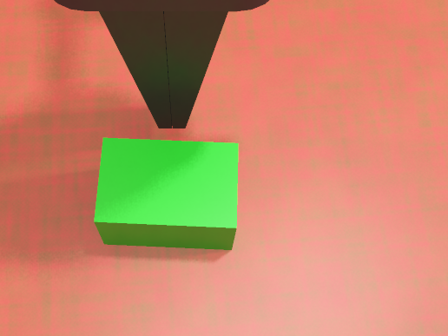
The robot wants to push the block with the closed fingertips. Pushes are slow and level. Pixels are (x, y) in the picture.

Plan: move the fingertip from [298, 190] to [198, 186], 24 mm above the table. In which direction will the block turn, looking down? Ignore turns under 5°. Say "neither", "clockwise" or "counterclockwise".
neither
